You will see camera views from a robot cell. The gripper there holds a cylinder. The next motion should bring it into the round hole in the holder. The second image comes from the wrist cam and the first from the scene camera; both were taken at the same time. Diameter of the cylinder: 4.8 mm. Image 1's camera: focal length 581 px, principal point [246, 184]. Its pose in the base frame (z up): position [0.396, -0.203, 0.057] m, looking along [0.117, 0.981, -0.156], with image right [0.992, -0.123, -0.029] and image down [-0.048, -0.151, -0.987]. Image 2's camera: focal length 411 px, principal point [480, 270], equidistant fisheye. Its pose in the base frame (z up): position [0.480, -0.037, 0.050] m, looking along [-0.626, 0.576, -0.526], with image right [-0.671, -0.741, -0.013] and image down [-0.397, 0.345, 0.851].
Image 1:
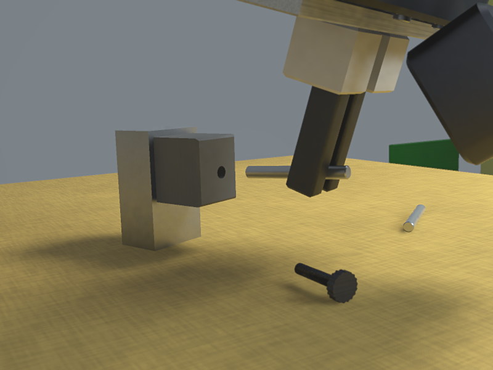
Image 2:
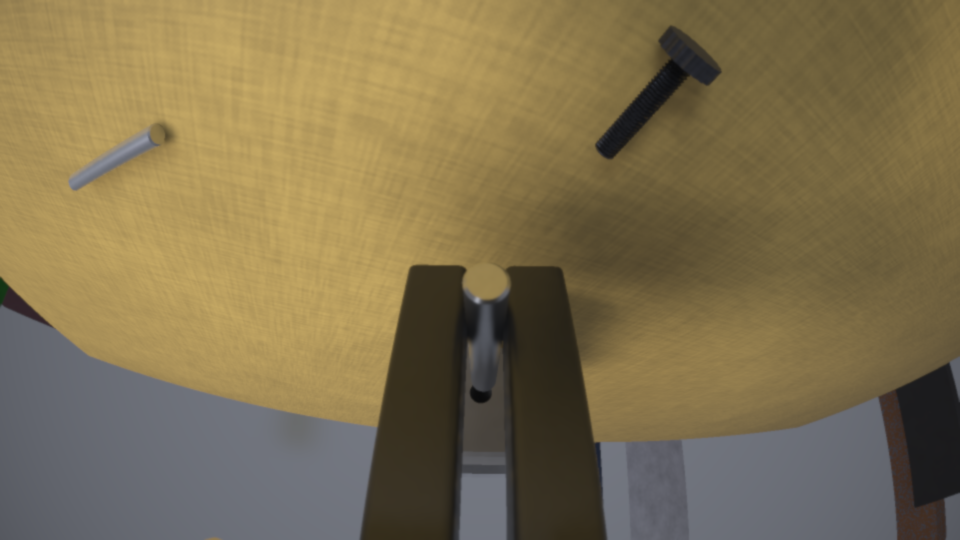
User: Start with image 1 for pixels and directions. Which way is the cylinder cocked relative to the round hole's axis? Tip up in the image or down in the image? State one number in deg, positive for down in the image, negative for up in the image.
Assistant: 3
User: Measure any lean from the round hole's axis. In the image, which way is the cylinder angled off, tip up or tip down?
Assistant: Tip down
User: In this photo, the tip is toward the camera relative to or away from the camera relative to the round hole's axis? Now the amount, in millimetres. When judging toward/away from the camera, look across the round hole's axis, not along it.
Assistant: 0.1 mm toward
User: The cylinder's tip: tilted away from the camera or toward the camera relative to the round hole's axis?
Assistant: toward
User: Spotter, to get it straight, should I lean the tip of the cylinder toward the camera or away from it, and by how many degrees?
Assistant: Away from the camera, 2°
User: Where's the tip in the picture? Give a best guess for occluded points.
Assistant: [248, 172]
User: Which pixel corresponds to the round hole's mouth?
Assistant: [221, 172]
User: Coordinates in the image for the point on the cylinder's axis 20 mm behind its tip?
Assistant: [293, 172]
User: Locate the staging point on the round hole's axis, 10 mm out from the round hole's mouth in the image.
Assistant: [241, 173]
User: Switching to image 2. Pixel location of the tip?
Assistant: [483, 379]
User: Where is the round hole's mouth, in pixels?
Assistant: [480, 392]
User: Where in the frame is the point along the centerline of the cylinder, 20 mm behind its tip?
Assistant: [484, 348]
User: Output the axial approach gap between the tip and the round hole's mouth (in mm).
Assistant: 13.4
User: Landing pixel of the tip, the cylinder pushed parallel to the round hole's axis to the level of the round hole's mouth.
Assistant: [480, 396]
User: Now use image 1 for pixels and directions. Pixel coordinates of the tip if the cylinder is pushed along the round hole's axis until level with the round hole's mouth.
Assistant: [221, 170]
